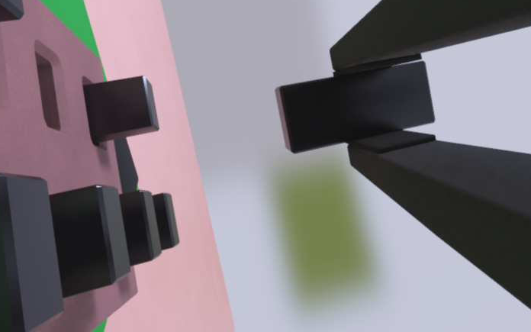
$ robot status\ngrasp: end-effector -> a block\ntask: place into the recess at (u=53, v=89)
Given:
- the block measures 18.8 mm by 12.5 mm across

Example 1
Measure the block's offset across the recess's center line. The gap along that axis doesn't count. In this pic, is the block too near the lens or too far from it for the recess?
Too near
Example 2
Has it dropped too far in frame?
Yes
